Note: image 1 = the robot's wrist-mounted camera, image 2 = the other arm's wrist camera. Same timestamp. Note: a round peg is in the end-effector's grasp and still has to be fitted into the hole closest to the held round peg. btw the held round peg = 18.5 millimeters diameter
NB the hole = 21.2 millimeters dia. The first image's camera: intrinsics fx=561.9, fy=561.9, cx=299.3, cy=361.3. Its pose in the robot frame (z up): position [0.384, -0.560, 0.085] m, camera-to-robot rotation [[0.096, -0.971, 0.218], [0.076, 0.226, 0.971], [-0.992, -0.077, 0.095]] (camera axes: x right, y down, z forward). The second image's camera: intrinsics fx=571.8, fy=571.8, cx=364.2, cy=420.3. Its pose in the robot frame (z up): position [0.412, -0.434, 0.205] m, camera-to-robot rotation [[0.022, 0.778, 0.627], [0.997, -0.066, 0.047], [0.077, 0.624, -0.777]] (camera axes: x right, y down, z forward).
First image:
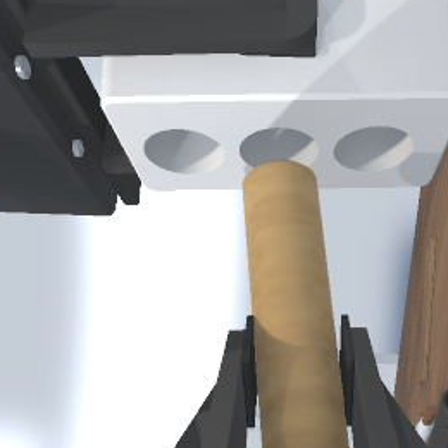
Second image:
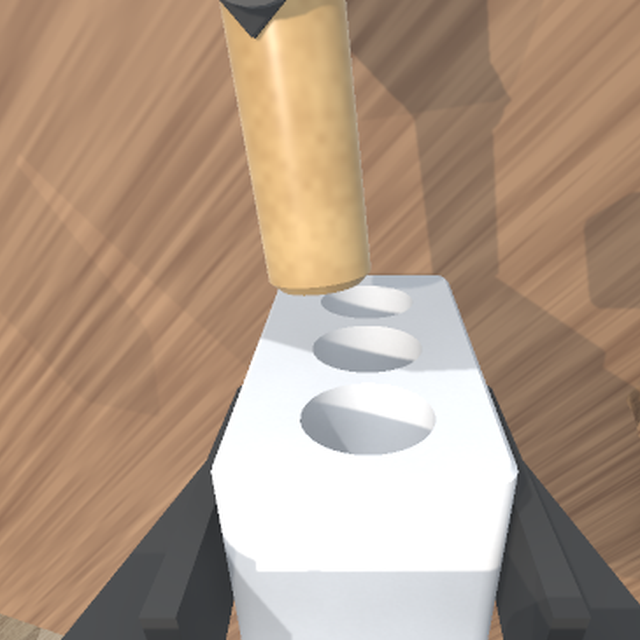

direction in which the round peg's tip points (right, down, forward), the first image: [-0.10, -0.95, 0.29]
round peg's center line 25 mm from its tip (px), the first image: (288, 270)
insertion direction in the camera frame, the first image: [-0.02, -0.98, 0.20]
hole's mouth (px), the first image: (279, 151)
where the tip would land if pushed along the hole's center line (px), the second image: (324, 346)
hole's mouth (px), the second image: (367, 347)
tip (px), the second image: (321, 284)

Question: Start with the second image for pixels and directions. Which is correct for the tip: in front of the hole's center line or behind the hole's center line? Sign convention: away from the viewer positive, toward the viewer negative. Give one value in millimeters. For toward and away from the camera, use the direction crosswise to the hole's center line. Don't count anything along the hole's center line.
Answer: 0.5

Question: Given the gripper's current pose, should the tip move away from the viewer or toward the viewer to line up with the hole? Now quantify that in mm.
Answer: toward, 0.5 mm

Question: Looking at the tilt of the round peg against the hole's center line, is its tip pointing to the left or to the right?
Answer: right
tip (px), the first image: (279, 178)
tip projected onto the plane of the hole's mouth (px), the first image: (278, 133)
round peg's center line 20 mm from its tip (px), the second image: (305, 164)

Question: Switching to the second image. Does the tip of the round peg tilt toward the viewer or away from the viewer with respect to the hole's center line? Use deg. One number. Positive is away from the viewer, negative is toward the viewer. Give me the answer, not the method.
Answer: -5

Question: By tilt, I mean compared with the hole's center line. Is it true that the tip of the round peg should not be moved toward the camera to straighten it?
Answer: Yes
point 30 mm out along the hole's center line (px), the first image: (280, 258)
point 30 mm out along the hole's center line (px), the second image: (367, 182)

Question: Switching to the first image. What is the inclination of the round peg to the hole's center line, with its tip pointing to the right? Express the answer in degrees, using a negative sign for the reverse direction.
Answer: -4
